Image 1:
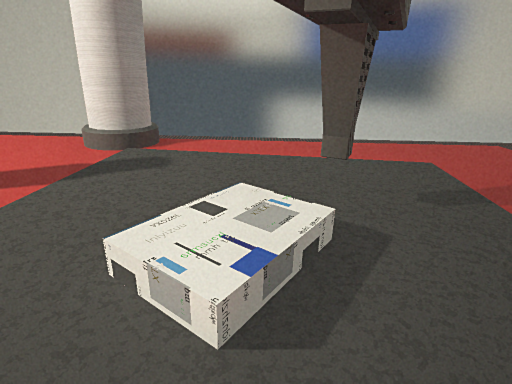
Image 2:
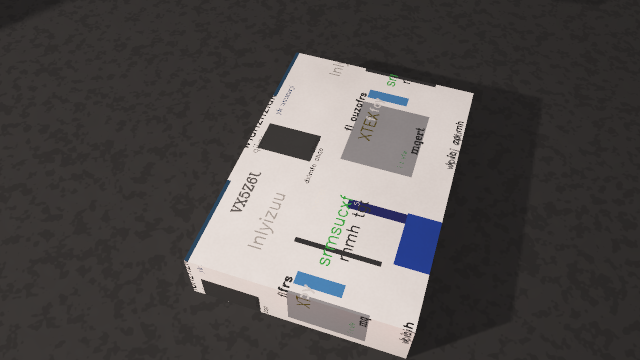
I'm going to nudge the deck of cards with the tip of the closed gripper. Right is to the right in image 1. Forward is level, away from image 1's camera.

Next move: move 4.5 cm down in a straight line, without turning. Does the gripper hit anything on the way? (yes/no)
yes
